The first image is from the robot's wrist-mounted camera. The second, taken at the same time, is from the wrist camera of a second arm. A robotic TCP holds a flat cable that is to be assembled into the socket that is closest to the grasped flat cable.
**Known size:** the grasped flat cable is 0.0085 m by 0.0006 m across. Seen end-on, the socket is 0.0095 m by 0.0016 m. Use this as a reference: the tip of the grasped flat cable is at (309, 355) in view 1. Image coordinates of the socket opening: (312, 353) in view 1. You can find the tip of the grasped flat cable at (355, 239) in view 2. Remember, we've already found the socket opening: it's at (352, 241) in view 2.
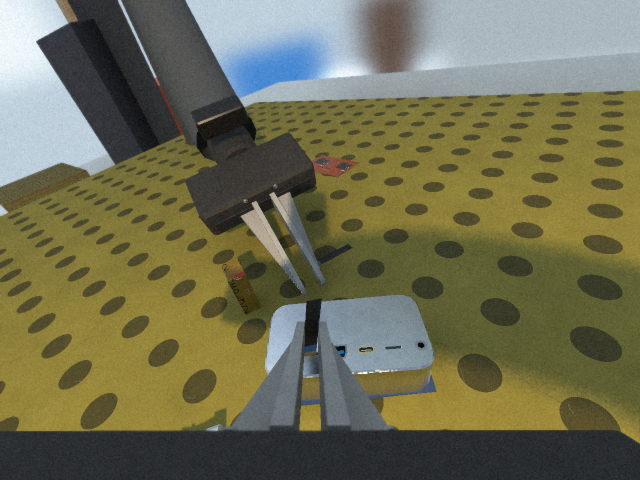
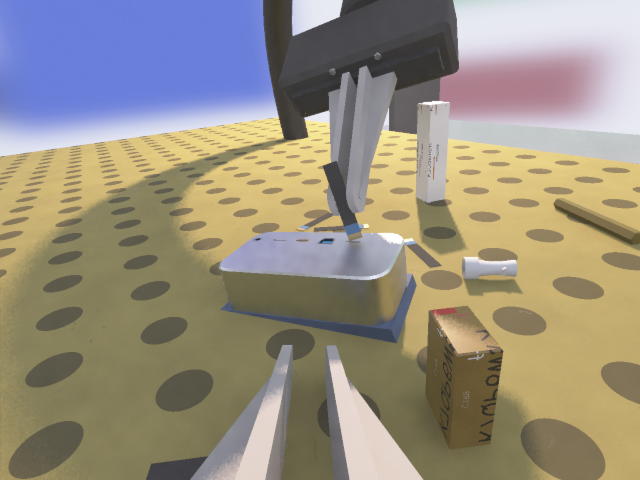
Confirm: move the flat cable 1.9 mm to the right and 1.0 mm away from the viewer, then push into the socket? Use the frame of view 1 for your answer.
Not yet. Swing the flat cable's rear end 11° to the left, pivoting on its tip. Turn it 18° clockwise, as seen from its rear end. Then make that move, and guide it straight in.

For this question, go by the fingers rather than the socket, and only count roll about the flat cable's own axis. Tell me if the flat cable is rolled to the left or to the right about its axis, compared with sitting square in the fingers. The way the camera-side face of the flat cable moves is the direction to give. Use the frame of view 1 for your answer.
Right
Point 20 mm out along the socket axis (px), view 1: (307, 334)
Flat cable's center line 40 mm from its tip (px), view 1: (313, 310)
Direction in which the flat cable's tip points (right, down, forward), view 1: [-0.07, 0.83, 0.56]
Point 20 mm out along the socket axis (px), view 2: (348, 210)
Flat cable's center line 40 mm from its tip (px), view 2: (334, 177)
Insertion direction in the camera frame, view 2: [0.15, 0.92, 0.37]
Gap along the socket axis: 1.0 mm
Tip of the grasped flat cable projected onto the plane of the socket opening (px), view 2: (356, 240)
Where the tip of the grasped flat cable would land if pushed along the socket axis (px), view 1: (309, 355)

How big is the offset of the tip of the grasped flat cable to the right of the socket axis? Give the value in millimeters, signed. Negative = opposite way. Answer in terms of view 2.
2.0
